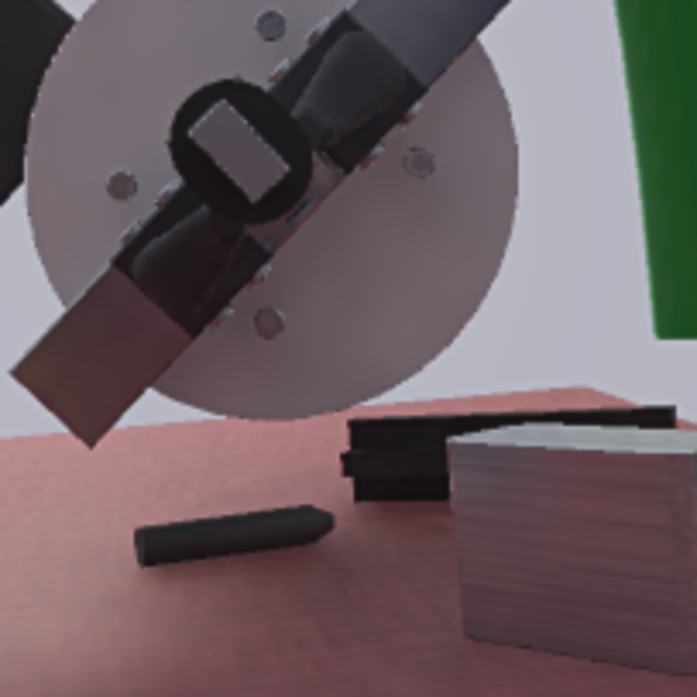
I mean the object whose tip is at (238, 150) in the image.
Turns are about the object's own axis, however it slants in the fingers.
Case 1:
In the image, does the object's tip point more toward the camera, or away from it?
toward

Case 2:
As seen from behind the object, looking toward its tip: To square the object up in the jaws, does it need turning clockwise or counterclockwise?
clockwise

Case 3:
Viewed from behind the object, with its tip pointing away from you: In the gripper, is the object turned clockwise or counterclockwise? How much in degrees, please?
3° counterclockwise
